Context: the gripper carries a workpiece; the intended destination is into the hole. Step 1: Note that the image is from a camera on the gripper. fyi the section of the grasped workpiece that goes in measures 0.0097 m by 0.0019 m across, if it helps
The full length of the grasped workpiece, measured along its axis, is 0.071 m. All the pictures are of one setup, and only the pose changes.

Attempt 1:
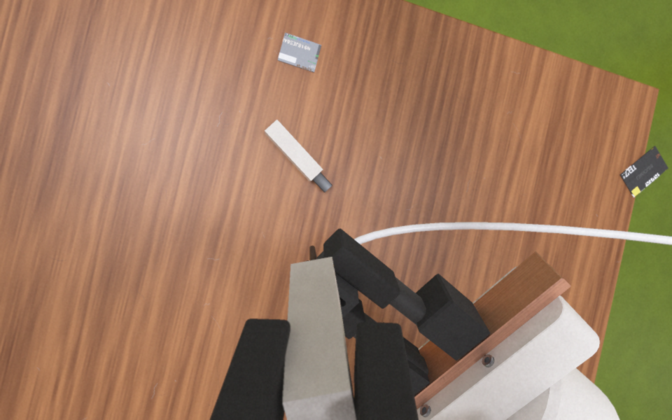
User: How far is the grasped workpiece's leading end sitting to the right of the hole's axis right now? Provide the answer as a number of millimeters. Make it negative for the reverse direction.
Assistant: -8
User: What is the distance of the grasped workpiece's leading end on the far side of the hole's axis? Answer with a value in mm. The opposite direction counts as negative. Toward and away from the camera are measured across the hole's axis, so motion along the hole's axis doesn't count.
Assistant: -15
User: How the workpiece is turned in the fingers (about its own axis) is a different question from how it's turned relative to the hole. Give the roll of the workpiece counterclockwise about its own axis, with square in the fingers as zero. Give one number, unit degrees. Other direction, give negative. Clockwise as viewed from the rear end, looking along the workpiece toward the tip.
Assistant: 10
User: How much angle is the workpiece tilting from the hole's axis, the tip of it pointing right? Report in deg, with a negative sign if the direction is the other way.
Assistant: -4
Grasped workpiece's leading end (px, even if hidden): [314, 257]
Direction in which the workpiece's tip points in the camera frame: [-0.08, -0.35, 0.93]

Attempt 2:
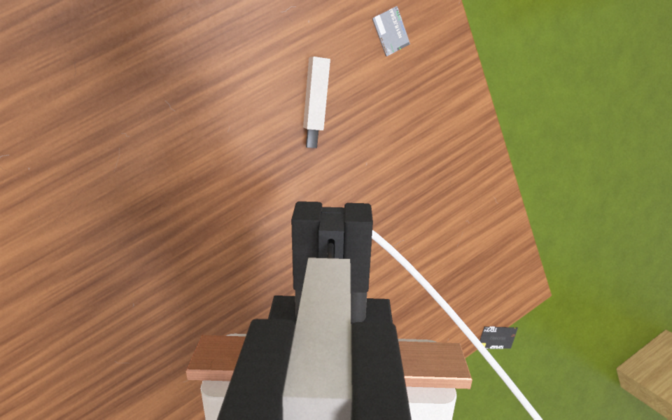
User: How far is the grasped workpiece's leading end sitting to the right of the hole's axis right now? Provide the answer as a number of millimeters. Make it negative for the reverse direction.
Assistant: 0
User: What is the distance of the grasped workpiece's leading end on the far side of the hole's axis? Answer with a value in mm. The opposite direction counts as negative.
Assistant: 0
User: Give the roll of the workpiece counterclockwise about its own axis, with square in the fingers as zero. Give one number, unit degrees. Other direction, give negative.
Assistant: 0
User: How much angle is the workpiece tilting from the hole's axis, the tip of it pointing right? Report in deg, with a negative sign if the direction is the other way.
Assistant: 0
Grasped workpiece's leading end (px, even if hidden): [330, 255]
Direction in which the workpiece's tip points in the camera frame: [0.01, -0.36, 0.93]

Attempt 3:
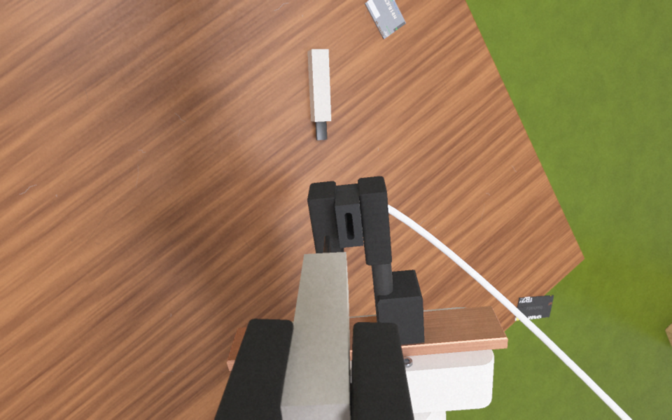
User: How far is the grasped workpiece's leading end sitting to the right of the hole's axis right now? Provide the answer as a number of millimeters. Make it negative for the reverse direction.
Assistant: -7
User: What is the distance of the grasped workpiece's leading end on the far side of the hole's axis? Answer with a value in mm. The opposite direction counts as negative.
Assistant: 5
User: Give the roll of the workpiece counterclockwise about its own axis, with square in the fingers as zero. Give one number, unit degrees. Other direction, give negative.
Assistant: 5
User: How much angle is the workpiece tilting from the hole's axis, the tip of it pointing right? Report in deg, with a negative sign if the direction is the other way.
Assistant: -1
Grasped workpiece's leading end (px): [328, 247]
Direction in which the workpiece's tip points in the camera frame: [0.00, -0.42, 0.91]

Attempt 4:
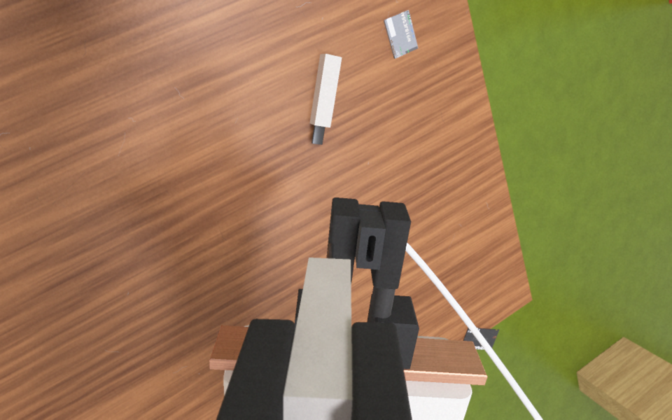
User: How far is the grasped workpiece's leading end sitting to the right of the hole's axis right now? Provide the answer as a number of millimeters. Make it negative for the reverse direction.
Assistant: -14
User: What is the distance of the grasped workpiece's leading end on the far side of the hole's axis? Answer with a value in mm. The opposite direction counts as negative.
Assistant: -2
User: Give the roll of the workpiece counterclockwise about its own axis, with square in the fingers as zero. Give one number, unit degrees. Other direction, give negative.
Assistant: -1
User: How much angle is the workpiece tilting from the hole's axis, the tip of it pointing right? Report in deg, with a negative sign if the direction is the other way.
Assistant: 2
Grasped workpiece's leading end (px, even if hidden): [330, 255]
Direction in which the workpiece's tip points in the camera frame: [0.01, -0.36, 0.93]
